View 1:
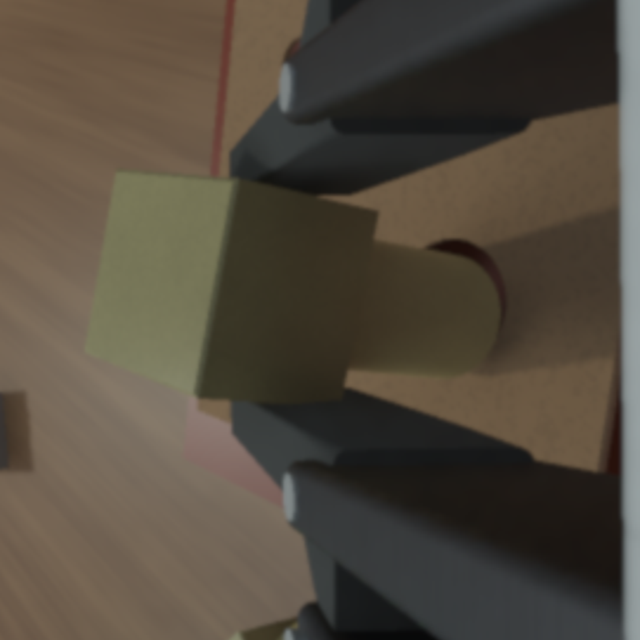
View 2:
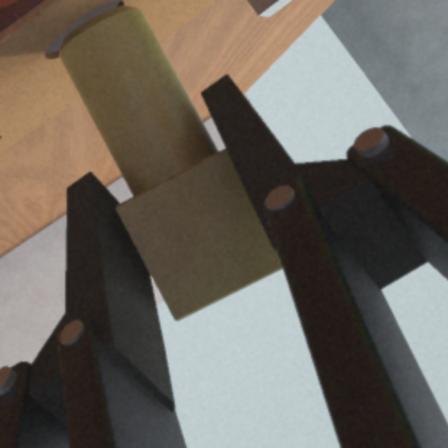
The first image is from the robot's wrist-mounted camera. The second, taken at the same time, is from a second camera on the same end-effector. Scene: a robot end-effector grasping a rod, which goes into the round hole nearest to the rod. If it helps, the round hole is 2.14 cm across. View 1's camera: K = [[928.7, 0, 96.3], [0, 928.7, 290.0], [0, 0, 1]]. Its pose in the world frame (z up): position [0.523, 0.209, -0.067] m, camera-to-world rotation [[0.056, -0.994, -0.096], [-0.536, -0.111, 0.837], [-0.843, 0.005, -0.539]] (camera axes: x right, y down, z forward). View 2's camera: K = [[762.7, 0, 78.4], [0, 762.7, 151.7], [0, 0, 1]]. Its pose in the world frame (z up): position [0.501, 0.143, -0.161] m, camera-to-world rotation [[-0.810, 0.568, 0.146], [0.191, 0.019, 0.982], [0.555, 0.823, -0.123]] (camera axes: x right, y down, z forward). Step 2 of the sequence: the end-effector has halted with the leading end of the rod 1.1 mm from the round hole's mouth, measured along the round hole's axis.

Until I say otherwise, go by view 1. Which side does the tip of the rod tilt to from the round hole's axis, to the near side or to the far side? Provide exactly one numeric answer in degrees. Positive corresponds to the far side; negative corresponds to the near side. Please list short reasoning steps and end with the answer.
If it were straight, the rod would be seen about 37° from end-on
It's seen about 37° from end-on
Its back end leans 37 - 37 = 0°
Answer: 0
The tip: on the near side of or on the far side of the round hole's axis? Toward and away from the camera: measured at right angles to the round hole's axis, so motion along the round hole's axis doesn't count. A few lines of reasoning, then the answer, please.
View 1: tip at (451, 317), round hole at (449, 300)
View 2: tip at (96, 26), round hole at (84, 30)
Let g be the gap along the axis, d the offset away from view 1's camera, and s the offset downward in view 1
s ≈ 3.0 mm
In view 1 it looks -0.3 mm out along the axis: 0.6 g + 0.8 d - 0.01 s = -0.3
In view 2 it looks 0.7 mm out along the axis: 0.97 g + 0.24 d - 0.05 s = 0.7
Solving: g = 1.2 mm, d = -1.2 mm
Answer: Near side
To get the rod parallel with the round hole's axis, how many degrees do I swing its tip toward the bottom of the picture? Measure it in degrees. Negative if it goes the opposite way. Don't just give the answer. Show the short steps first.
Tip at (451, 317)
50 mm back along its center line: (225, 284)
If it were straight, that would be at (224, 325)
The difference has a component of 40.6 px toward the top of the picture
At about 7.15 px/mm, that's 40.6 / 7.15 = 5.7 mm
Its back end leans asin(5.7 / 50) = 7° that way, so its tip points toward the bottom of the picture
Answer: -7
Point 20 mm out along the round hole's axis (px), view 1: (369, 301)
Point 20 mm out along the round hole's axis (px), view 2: (135, 103)
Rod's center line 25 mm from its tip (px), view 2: (149, 125)
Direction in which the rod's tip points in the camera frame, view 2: [-0.46, -0.88, 0.09]
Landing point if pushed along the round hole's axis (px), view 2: (93, 22)
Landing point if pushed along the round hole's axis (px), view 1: (455, 317)
